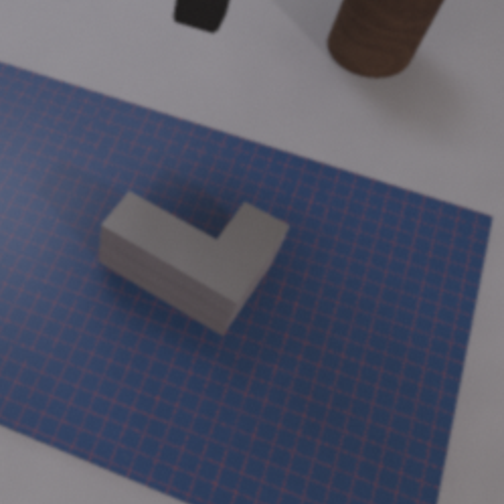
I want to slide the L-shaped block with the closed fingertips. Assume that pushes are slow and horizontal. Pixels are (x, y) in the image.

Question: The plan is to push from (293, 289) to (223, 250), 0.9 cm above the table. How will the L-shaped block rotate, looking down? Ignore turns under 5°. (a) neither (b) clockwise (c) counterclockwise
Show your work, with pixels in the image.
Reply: In the image, it goes mostly left.
The center of mass is at (194, 260). Projected to the push's height, it's at (192, 268).
The push's line passes above the center of mass.
Pushing left, above the center of mass, turns it counterclockwise.
Answer: c
